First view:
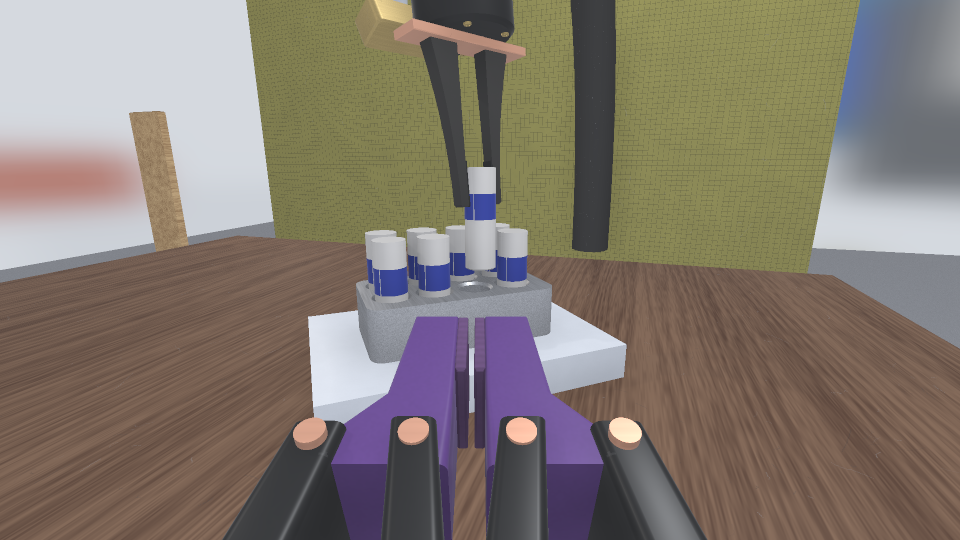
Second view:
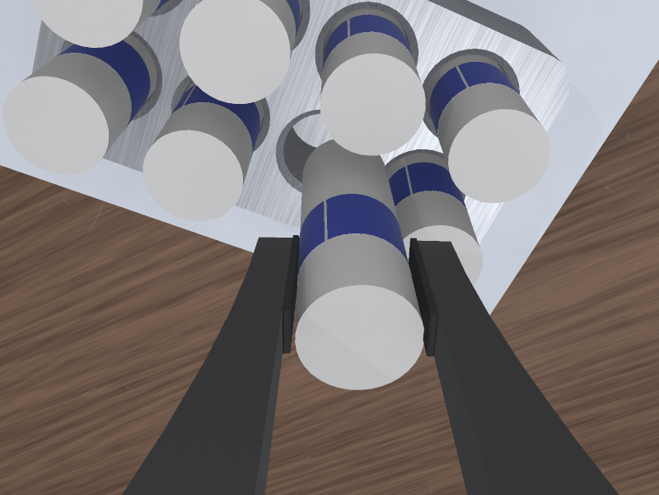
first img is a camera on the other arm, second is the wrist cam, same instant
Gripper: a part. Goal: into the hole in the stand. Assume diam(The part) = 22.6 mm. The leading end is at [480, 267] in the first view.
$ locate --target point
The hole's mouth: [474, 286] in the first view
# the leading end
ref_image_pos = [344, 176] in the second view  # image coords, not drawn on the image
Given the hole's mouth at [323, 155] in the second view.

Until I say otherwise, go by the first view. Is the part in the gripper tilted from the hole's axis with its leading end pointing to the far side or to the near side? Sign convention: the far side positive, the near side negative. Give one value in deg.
-3

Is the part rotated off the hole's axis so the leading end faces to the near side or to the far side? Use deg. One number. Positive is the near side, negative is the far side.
3

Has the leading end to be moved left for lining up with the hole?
yes

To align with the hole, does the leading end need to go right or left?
left

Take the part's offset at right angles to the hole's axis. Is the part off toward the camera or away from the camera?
away from the camera

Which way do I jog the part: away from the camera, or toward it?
toward
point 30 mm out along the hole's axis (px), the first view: [474, 247]
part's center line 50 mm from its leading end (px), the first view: [480, 200]
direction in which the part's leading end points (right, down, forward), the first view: [0.01, 0.98, 0.20]
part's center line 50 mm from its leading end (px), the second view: [353, 272]
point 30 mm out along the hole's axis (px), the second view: [320, 203]
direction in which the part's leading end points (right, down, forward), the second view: [-0.03, -0.48, 0.88]
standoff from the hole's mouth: 13 mm
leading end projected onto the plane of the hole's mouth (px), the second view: [344, 156]
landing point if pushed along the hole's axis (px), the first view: [480, 285]

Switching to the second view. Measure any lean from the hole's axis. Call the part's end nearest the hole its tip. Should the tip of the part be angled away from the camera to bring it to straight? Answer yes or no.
no

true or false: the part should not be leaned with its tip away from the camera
true
